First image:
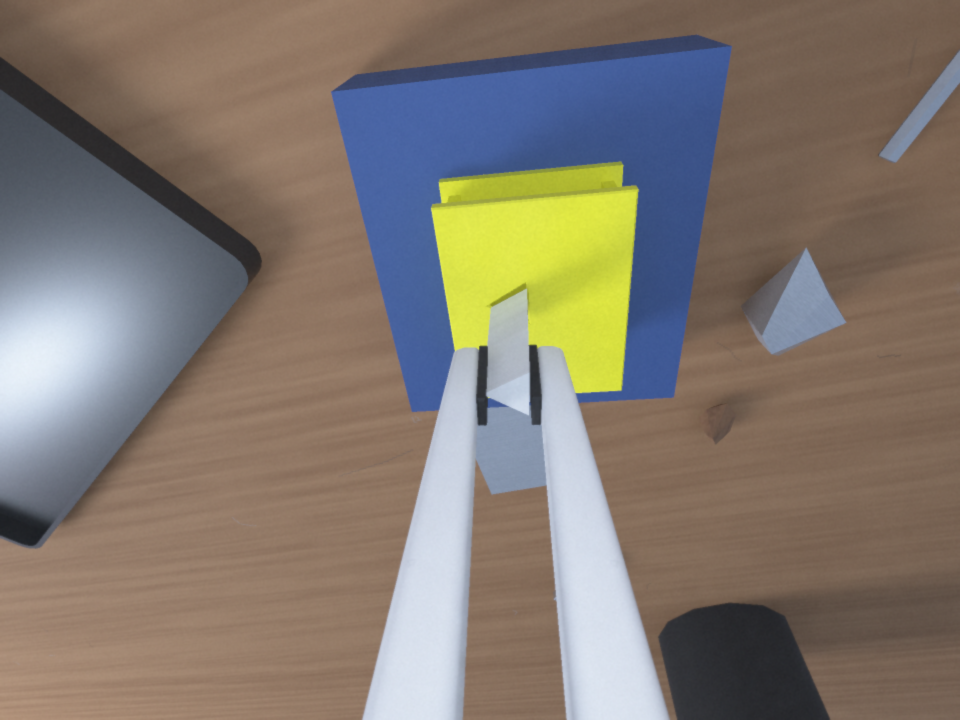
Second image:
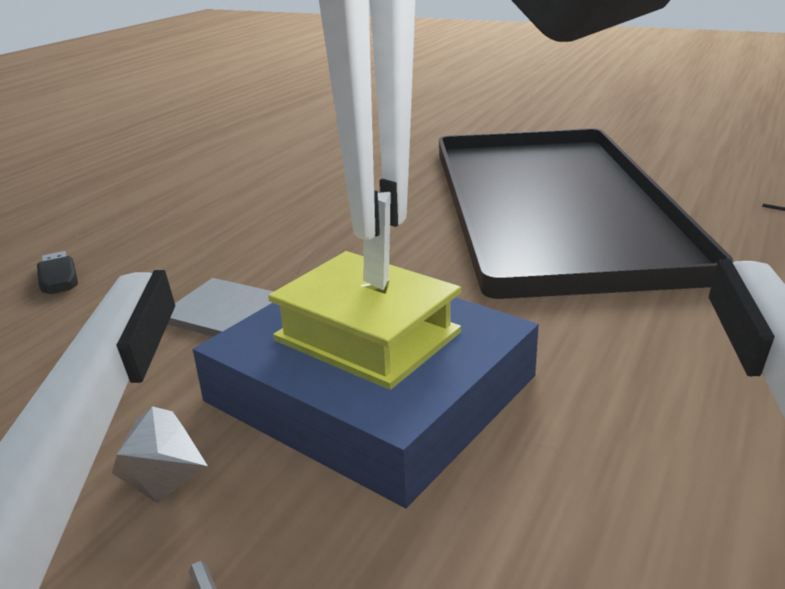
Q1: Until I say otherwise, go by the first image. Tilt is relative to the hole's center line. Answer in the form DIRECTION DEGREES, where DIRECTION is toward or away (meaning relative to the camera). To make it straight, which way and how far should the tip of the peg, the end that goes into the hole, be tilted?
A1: toward 4
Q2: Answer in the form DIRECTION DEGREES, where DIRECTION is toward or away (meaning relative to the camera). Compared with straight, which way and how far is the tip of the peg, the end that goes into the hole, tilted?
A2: away 4
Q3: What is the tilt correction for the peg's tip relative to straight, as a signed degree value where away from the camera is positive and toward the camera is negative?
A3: -4°
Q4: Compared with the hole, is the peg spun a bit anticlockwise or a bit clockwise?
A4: clockwise
